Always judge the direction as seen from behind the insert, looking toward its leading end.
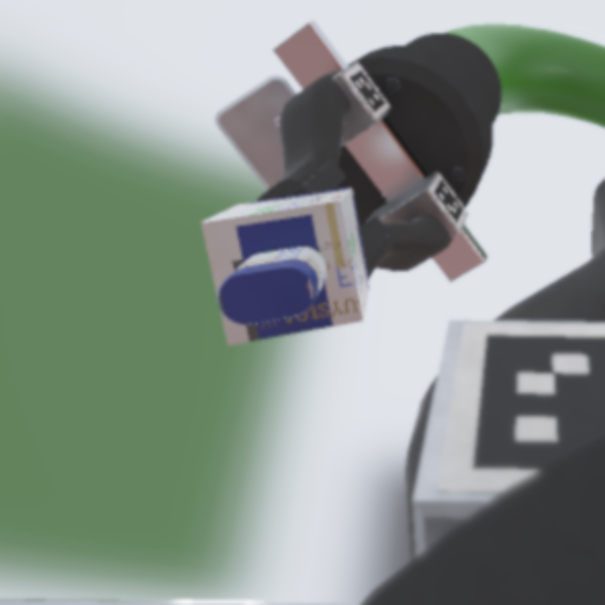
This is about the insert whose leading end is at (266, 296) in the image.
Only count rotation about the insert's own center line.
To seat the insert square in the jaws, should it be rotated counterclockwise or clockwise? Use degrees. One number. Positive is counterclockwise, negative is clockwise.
-27

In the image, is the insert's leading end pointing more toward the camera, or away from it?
Toward
